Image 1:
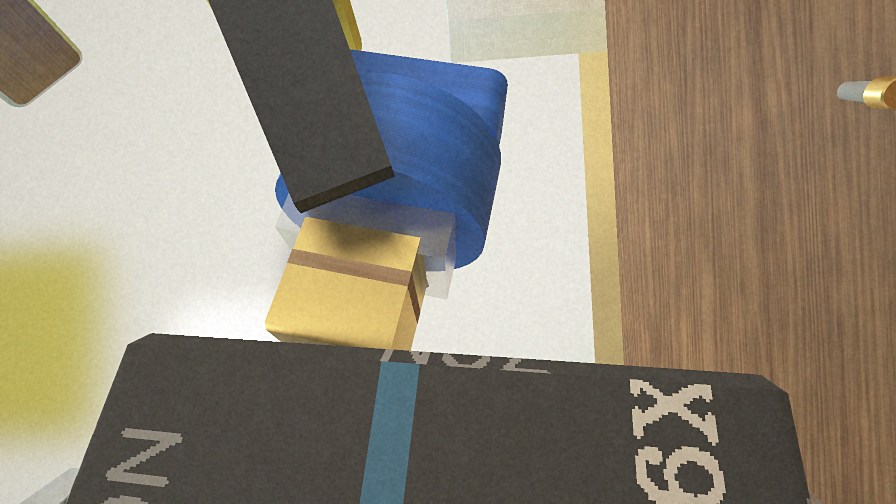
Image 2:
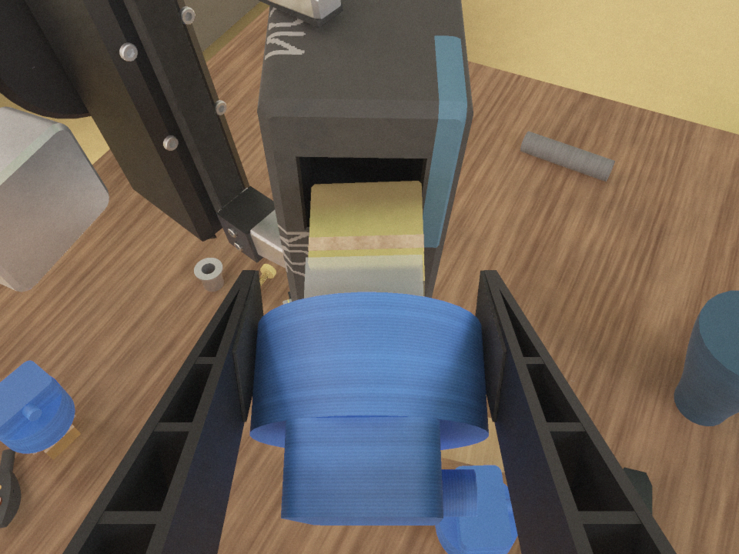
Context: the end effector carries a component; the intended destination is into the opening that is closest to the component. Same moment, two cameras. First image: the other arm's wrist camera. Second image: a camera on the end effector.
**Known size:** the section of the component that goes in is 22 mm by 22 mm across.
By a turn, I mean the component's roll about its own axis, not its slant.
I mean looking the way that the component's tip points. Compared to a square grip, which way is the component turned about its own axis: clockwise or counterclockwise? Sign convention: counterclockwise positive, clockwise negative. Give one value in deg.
4

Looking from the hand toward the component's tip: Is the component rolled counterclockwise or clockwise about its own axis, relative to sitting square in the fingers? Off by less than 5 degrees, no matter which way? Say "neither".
neither
